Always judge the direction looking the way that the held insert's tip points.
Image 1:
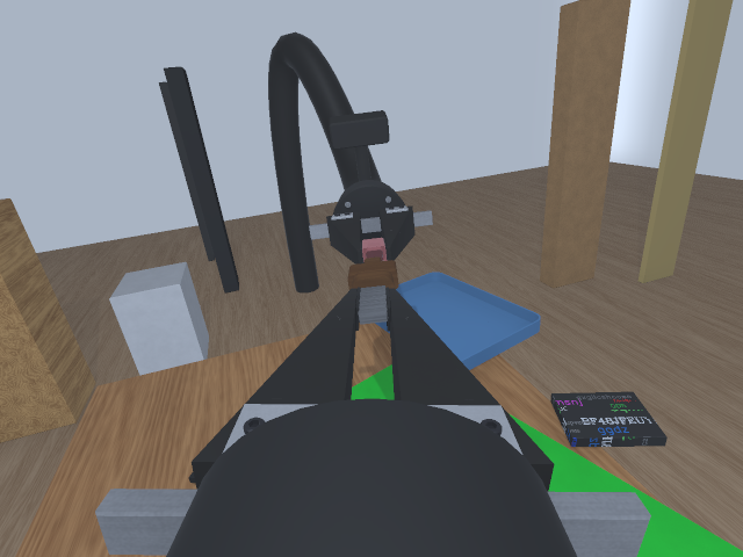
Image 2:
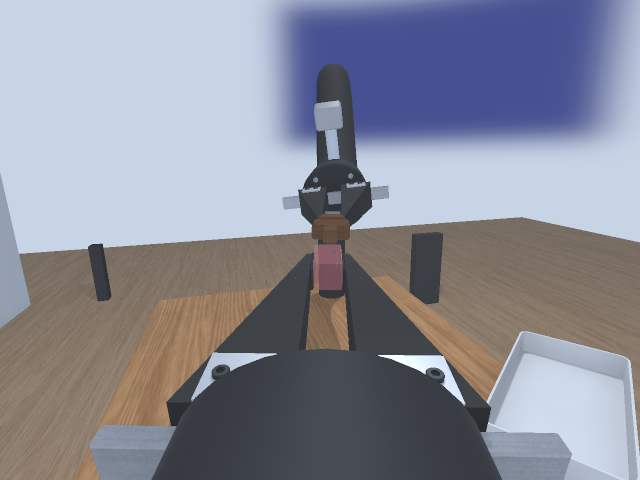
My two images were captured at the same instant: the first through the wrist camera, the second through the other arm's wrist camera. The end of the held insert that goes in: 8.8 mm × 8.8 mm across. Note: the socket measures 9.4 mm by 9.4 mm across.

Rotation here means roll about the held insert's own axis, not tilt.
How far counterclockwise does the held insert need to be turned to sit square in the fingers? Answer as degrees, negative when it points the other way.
-7
